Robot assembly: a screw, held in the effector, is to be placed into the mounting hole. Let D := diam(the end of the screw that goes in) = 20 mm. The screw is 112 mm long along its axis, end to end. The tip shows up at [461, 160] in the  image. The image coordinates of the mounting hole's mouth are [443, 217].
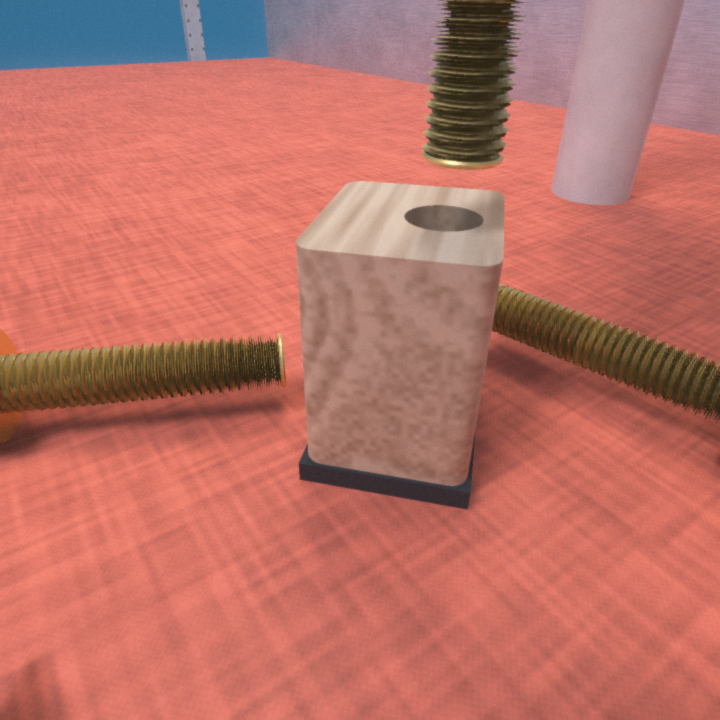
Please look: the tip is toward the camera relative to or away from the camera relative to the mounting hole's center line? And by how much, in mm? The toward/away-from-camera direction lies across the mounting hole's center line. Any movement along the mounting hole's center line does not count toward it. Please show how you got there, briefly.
Tip at [461, 160], mounting hole at [443, 217]
Gap along the axis ≈ 16.5 mm
Pushed straight in, it lands at [454, 226]
Its miss has a component of 7.7 px toward the camera
Scale that way ≈ 1.28 px/mm
Offset = 7.7 / 1.28 = 6.0 mm
Answer: toward, 6.0 mm

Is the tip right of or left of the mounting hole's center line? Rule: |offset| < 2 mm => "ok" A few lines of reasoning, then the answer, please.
Tip at [461, 160], mounting hole at [443, 217]
Gap along the axis ≈ 16.5 mm
Pushed straight in, it lands at [454, 226]
Its miss has a component of 11.7 px right
Scale that way ≈ 3.83 px/mm
Offset = 11.7 / 3.83 = 3.1 mm
Answer: right

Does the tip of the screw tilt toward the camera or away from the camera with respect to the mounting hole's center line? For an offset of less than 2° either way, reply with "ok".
ok

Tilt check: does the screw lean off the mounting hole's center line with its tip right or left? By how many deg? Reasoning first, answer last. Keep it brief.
Tip at [461, 160]
20 mm back along its center line: [473, 66]
If it were straight, that would be at [471, 66]
The difference has a component of 1.4 px right
At about 4.57 px/mm, that's 1.4 / 4.57 = 0.3 mm
Its rear end leans asin(0.3 / 20) = 1° that way, so its tip points left
Answer: left, 1°

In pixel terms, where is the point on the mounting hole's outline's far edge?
[445, 205]

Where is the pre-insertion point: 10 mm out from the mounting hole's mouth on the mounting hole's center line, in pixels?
[447, 179]

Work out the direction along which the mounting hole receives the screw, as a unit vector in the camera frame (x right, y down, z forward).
[-0.01, 0.83, 0.55]

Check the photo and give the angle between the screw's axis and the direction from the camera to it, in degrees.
77°

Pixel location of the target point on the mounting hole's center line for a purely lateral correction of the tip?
[449, 153]
